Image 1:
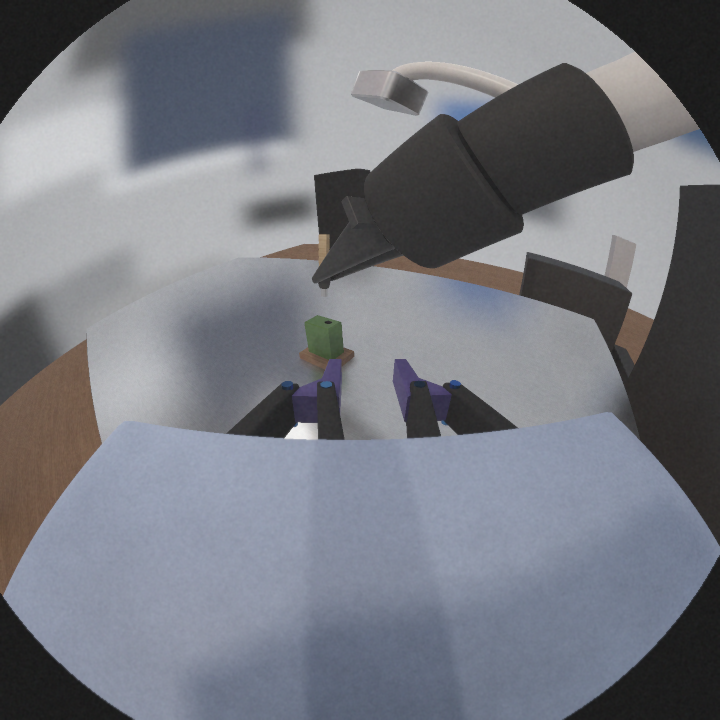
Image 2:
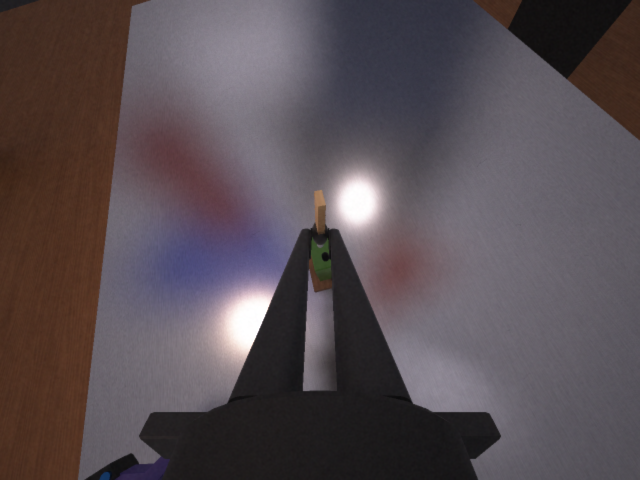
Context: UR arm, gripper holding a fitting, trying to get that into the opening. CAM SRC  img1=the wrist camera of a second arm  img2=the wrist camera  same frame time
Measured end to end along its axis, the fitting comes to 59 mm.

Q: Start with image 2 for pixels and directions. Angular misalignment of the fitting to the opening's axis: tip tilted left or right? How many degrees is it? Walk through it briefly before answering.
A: Tip at [319, 243]
50 mm back along its center line: [319, 207]
If it were straight, that would be at [308, 210]
The difference has a component of 11.3 px right
At about 1.81 px/mm, that's 11.3 / 1.81 = 6.2 mm
Its top leans asin(6.2 / 50) = 7° that way, so its tip points left
Answer: 7° left

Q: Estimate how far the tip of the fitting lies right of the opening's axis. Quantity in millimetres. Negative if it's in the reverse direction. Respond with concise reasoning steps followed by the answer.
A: Tip at [319, 243], opening at [325, 256]
Gap along the axis ≈ 28.8 mm
Pushed straight in, it lands at [324, 256]
Its miss has a component of 1.0 px left
Scale that way ≈ 1.16 px/mm
Offset = 1.0 / 1.16 = 0.9 mm
Answer: -0.9
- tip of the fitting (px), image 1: [324, 296]
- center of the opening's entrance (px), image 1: [328, 322]
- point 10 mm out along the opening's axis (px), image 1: [327, 313]
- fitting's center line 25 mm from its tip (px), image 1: [324, 270]
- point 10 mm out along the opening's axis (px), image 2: [324, 252]
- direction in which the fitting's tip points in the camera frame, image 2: [0.00, 0.42, 0.91]
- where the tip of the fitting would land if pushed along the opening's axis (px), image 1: [327, 322]
